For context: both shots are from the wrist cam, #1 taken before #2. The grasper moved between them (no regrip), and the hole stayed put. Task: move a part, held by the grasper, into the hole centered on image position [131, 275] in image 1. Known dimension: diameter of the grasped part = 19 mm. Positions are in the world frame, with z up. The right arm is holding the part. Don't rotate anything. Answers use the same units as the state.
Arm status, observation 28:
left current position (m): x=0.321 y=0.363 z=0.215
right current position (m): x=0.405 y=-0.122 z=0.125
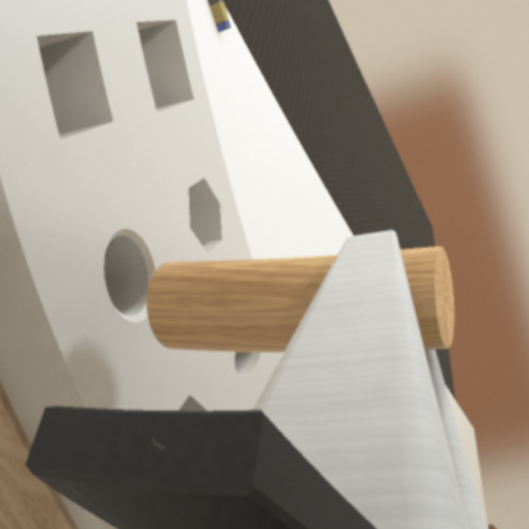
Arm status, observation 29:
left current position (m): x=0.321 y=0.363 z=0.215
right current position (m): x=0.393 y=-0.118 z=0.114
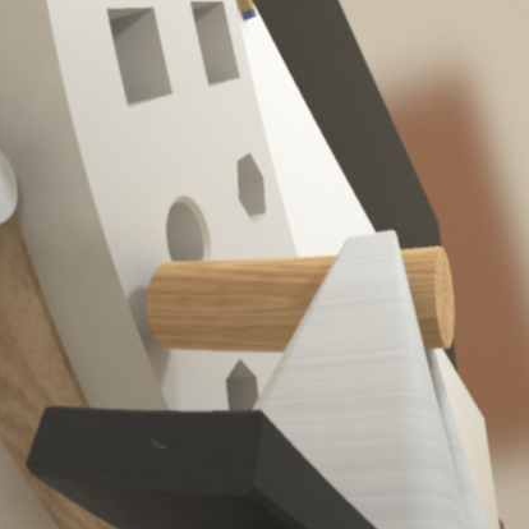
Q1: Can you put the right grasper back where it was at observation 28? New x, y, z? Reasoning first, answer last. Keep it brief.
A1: Now at x=0.393 y=-0.118 z=0.114
Move by x=0.012 y=-0.004 z=0.011
x: 0.393 + 0.012 = 0.405
y: -0.118 - 0.004 = -0.122
z: 0.114 + 0.011 = 0.125
Final answer: x=0.405 y=-0.122 z=0.125
